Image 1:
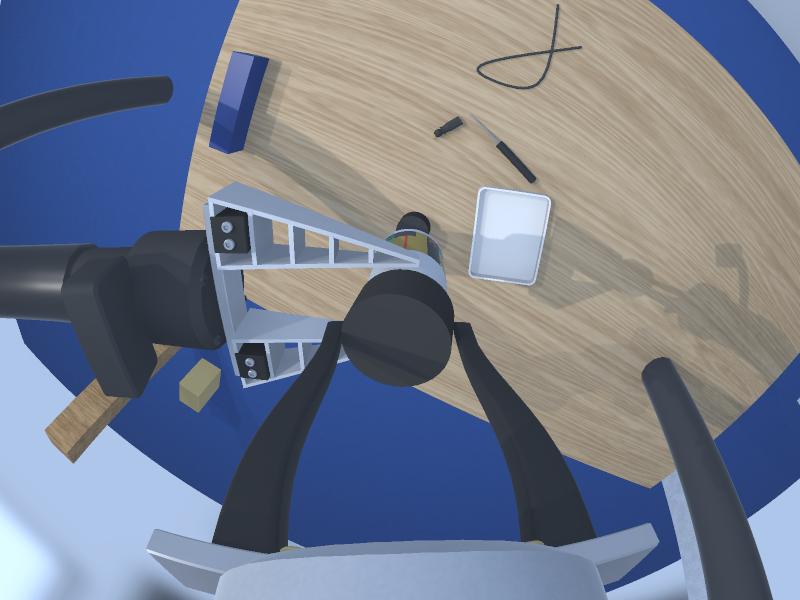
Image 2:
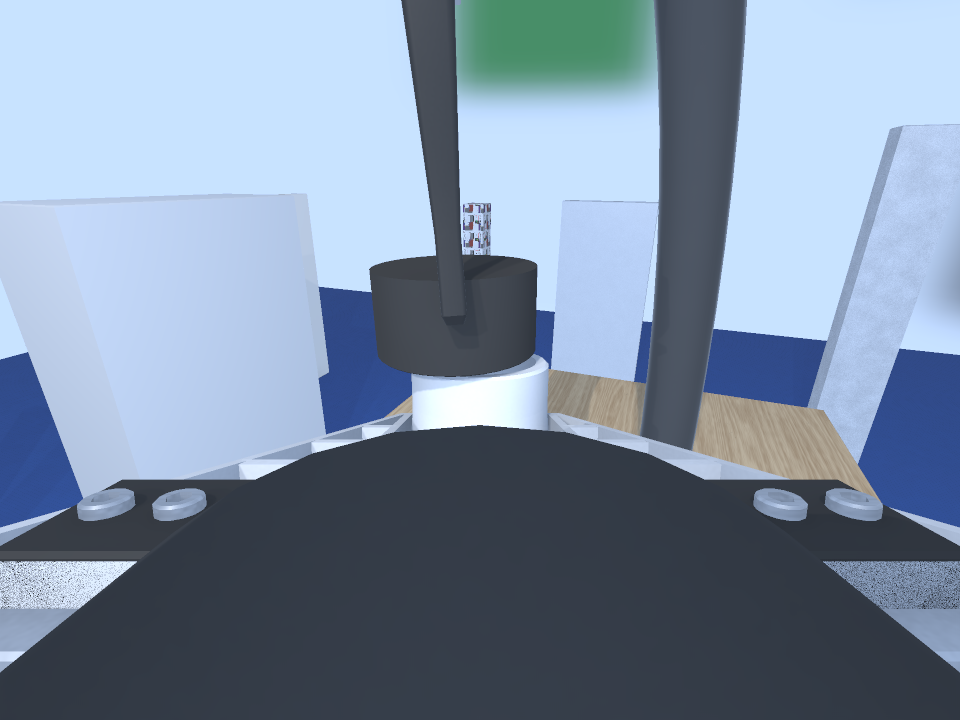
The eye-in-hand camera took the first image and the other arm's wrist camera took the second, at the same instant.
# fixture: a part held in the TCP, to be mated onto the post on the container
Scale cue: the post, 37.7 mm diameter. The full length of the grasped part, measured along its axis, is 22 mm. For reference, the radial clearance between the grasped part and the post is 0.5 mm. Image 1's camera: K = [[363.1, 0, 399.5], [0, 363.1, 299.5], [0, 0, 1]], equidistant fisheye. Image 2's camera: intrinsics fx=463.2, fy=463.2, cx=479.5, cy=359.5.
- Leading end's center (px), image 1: (404, 314)
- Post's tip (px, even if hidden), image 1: (404, 322)
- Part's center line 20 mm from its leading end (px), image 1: (396, 340)
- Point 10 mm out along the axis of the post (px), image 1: (403, 335)
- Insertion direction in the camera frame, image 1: [0.05, -0.50, 0.87]
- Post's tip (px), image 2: (480, 360)
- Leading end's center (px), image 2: (457, 347)
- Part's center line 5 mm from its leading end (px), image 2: (456, 330)
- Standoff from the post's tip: 3.7 mm
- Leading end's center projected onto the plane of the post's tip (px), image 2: (457, 360)
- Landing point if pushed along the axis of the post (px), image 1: (404, 310)
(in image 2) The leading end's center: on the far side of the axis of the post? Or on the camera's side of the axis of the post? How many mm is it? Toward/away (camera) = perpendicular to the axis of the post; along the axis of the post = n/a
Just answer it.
Camera's side, 0.3 mm
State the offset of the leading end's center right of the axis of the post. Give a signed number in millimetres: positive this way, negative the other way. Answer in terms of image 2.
-6.3
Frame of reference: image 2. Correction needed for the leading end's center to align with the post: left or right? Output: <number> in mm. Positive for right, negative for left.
6.3
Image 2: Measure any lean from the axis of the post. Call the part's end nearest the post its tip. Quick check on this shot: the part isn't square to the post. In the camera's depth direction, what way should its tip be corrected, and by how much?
Toward the camera, 7.1°
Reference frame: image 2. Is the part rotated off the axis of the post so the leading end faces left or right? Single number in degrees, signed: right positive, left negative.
1.2
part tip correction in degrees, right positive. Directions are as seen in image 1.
-7.2
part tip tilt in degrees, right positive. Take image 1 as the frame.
7.2
